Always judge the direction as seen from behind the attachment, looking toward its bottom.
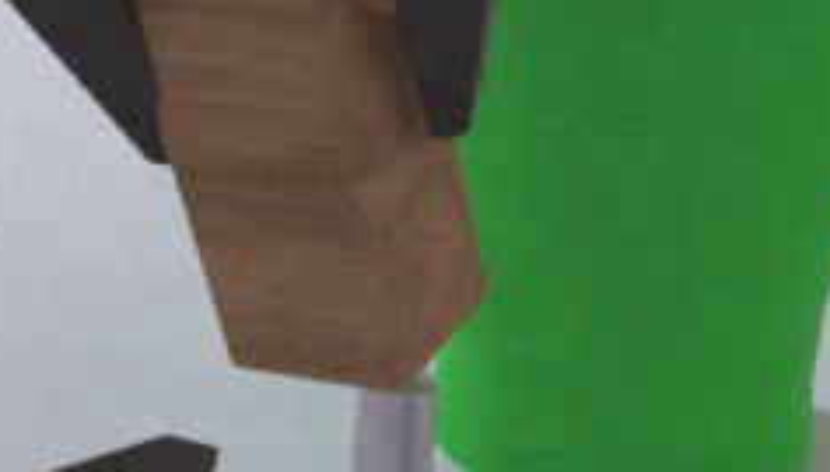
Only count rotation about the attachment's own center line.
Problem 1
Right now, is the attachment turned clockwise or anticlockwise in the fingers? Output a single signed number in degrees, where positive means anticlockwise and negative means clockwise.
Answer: -21

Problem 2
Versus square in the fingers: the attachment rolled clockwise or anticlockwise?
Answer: clockwise
